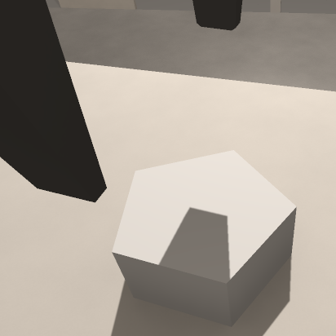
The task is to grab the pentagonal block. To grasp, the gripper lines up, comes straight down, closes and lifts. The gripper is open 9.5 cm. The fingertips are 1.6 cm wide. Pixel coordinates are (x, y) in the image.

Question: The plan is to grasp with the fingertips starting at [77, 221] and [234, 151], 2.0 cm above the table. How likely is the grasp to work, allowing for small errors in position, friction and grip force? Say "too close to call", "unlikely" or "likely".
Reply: unlikely
